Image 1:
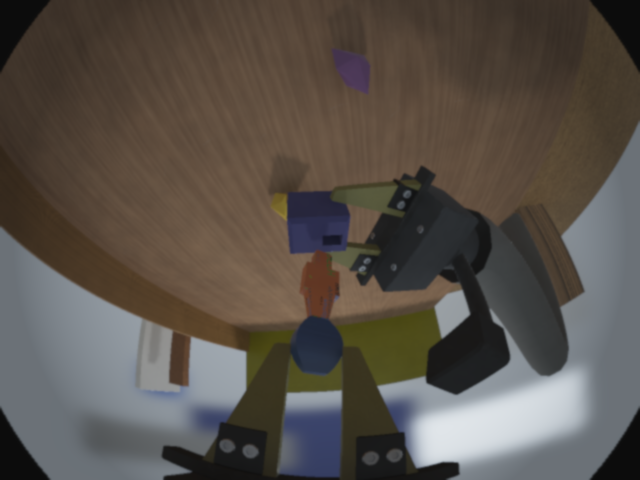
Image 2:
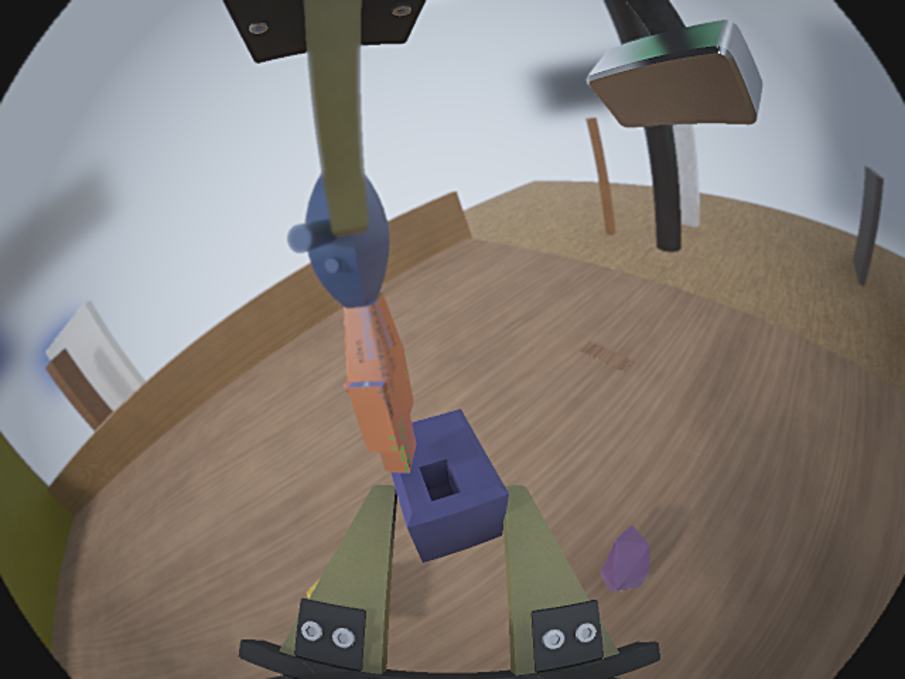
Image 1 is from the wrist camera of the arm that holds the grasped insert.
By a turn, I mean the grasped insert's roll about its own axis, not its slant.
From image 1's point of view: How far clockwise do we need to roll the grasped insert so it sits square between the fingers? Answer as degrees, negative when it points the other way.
-23
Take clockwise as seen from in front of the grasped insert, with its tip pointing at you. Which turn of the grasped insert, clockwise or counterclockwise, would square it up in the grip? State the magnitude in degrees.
Clockwise, 23 degrees
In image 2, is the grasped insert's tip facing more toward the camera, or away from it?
Away
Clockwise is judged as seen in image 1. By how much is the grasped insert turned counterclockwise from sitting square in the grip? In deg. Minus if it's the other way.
-23
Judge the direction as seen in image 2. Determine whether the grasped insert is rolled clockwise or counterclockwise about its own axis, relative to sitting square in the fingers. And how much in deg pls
Clockwise, 23 degrees
